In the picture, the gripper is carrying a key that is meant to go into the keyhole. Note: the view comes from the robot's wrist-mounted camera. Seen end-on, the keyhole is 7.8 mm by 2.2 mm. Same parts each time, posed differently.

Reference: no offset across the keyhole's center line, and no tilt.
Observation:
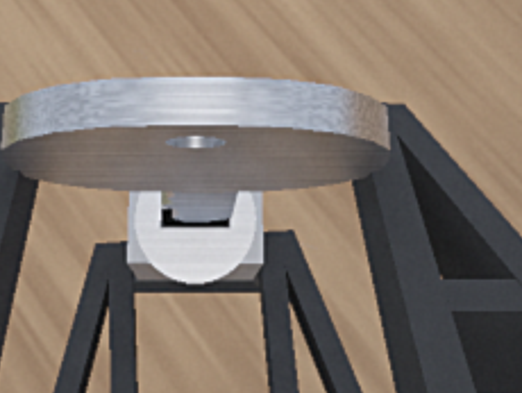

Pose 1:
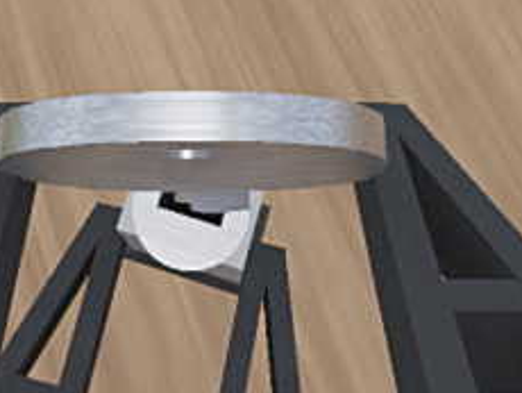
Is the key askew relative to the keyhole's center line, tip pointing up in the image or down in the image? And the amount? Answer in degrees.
Up, 1°

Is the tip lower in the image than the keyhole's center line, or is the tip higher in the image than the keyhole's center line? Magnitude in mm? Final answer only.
Lower, 0.5 mm

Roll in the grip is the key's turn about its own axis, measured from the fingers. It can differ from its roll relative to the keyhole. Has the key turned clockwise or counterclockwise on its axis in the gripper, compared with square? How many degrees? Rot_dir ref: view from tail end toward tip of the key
0°

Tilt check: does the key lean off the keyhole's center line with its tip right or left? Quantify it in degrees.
Right, 2°

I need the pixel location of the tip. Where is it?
(215, 202)

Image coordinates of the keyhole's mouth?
(191, 207)

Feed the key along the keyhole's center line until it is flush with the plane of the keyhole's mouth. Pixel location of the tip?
(215, 212)

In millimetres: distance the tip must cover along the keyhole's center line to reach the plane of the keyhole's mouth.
Hard to tell when looking along the axis: probably 2 to 15 mm. A look from the side would help.

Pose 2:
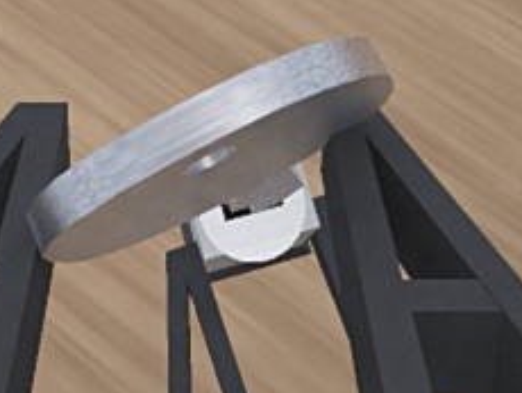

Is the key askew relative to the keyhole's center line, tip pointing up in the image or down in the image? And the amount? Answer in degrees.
Up, 3°

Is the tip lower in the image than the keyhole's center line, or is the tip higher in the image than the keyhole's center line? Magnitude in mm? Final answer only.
Lower, 1.7 mm

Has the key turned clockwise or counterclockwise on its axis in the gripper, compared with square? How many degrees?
Counterclockwise, 26°

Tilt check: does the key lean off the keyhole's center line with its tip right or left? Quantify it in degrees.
Right, 10°

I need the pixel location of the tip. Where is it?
(270, 196)

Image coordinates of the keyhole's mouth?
(252, 204)

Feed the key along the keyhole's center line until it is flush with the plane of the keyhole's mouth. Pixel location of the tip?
(259, 218)

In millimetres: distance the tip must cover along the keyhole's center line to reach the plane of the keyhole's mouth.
Hard to tell when looking along the axis: probably 13 to 28 mm. A look from the side would help.

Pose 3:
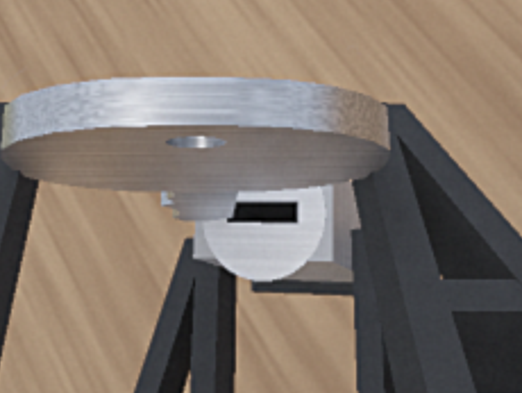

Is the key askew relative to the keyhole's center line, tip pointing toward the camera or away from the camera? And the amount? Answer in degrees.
Away, 18°

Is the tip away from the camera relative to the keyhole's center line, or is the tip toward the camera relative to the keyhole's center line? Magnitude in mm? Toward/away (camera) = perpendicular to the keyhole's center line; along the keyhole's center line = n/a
Away, 6.7 mm

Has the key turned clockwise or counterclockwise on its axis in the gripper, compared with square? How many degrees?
0°

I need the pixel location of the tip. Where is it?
(195, 211)

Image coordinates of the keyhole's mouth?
(262, 212)

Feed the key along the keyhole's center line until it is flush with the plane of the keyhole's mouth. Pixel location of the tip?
(197, 212)

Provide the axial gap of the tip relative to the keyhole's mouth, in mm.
0.7 mm

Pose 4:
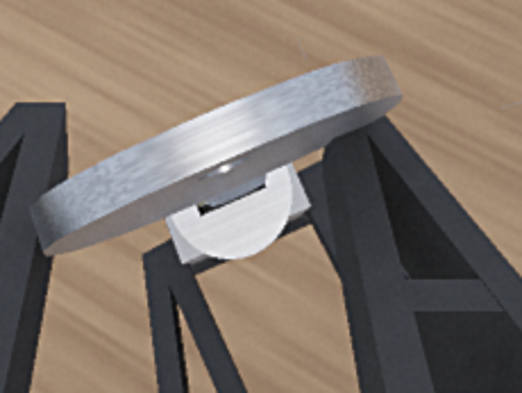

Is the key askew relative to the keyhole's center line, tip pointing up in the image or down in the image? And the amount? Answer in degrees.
0°

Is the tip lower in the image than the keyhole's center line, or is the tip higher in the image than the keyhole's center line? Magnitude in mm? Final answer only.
Higher, 0.1 mm

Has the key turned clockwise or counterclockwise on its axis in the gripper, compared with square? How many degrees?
Counterclockwise, 23°

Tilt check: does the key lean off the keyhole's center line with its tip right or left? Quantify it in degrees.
0°

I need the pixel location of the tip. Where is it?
(229, 190)

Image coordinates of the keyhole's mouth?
(229, 192)

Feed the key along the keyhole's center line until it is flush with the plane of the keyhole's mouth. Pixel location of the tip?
(229, 191)

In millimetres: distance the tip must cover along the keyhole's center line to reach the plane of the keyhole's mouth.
Hard to tell when looking along the axis: probably 0 to 7 mm. A look from the side would help.

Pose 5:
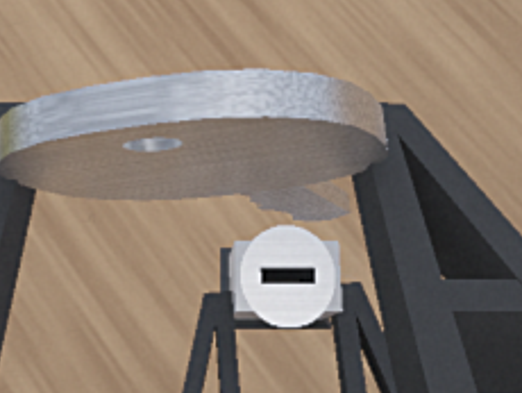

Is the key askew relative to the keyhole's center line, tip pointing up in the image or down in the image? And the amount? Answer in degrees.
0°

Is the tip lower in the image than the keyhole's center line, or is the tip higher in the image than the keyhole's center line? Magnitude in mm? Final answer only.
Higher, 3.2 mm

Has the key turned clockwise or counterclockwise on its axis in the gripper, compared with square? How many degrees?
Counterclockwise, 4°

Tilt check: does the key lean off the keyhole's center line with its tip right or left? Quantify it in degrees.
Right, 20°

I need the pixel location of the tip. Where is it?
(320, 211)

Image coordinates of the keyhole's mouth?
(287, 275)

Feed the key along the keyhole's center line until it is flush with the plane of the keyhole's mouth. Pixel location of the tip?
(287, 251)

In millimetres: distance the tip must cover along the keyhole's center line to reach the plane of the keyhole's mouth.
Hard to tell when looking along the axis: probably 36 to 52 mm. A look from the side would help.

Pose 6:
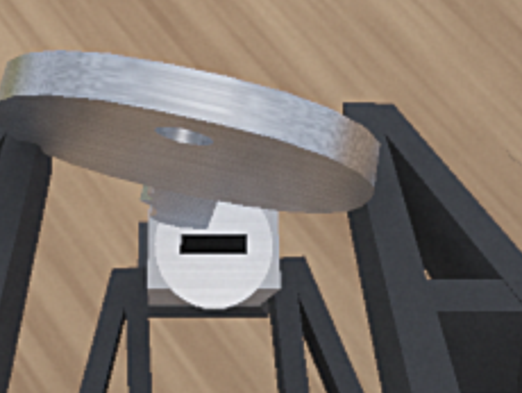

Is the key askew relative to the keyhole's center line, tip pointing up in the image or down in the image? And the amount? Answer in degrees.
0°

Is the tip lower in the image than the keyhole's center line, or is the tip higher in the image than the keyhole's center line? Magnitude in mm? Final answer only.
Higher, 1.7 mm

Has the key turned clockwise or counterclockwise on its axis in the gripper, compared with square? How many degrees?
Clockwise, 12°

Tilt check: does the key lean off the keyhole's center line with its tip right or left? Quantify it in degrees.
0°

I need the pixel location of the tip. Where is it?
(173, 216)

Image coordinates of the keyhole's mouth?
(213, 244)

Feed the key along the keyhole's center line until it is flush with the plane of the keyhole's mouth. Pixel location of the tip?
(171, 228)

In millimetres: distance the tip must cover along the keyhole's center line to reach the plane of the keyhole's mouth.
Hard to tell when looking along the axis: probably 3 to 17 mm. A look from the side would help.

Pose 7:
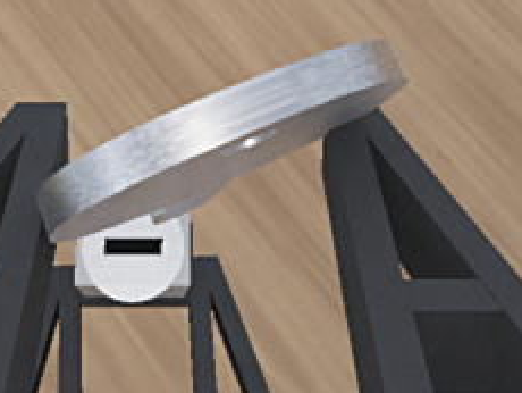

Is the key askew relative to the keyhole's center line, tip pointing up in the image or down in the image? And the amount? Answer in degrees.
0°

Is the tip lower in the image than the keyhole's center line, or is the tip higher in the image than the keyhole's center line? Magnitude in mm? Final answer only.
Higher, 0.8 mm

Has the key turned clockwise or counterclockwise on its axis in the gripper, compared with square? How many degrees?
Counterclockwise, 23°

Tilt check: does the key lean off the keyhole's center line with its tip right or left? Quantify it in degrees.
Left, 5°

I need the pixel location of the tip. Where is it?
(168, 210)

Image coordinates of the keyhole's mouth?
(133, 246)

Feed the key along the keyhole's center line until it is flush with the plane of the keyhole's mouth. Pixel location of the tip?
(163, 240)

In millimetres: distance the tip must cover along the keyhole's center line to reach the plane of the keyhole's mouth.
Hard to tell when looking along the axis: probably 22 to 38 mm. A look from the side would help.
